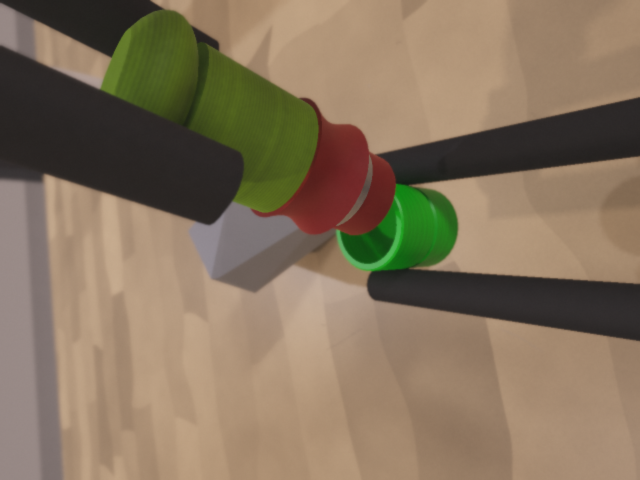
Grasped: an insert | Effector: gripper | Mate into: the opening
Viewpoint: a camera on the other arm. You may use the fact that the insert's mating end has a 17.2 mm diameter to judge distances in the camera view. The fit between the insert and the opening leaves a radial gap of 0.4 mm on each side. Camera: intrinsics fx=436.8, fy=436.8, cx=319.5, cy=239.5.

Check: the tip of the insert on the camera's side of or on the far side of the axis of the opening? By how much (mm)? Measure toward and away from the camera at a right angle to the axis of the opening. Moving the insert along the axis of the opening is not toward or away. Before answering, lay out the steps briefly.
Leading end at (365, 197), opening at (366, 226)
Gap along the axis ≈ 7.8 mm
Pushed straight in, it lands at (389, 199)
Its miss has a component of 20.8 px towards the camera
Scale that way ≈ 3.34 px/mm
Offset = 20.8 / 3.34 = 6.2 mm
Answer: Camera's side, 6.2 mm

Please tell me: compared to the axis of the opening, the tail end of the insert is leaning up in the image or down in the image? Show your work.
Leading end at (365, 197)
50 mm back along its center line: (123, 83)
If it were straight, that would be at (115, 172)
The difference has a component of 94.7 px up in the image
At about 7.31 px/mm, that's 94.7 / 7.31 = 13.0 mm
Its tail end leans asin(13.0 / 50) = 15° that way, so its leading end points down in the image
Answer: Up

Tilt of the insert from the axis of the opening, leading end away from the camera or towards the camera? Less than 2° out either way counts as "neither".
Towards

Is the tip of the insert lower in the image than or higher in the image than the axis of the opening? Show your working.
Leading end at (365, 197), opening at (366, 226)
Gap along the axis ≈ 7.8 mm
Pushed straight in, it lands at (389, 199)
Its miss has a component of 27.9 px up in the image
Scale that way ≈ 4.38 px/mm
Offset = 27.9 / 4.38 = 6.4 mm
Answer: Higher

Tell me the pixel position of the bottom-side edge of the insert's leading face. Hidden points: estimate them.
(355, 234)

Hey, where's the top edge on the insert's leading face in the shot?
(375, 160)

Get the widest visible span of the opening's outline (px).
76 px

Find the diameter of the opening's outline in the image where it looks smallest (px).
57 px

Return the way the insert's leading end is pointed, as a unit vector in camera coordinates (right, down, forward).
[0.75, 0.27, 0.60]

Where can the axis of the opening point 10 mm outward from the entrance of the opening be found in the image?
(335, 225)

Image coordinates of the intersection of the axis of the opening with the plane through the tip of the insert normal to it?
(342, 225)
